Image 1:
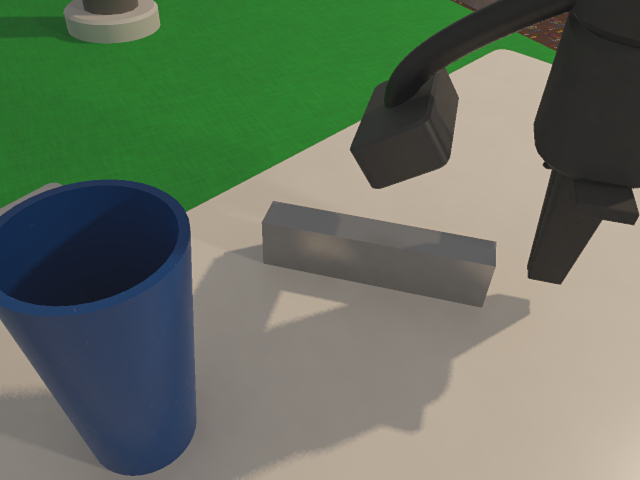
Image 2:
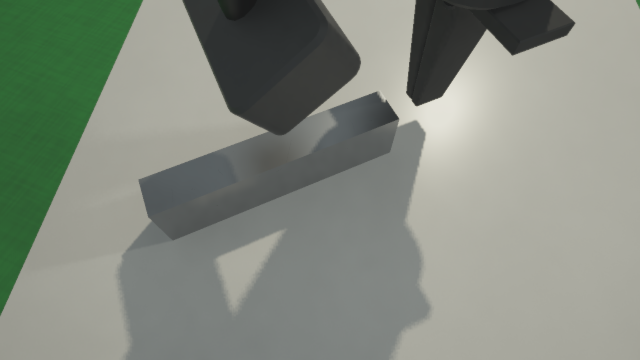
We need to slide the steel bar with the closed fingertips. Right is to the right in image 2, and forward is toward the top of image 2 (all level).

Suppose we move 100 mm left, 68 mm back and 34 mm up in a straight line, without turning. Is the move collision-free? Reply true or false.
false
